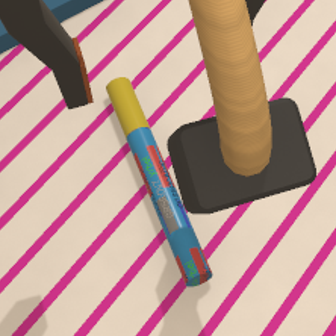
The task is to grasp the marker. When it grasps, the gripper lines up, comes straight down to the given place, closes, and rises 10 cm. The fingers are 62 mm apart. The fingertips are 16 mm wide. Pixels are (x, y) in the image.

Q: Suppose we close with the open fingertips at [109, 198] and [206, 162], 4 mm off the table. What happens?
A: It's held firmly, and lifts cleanly.
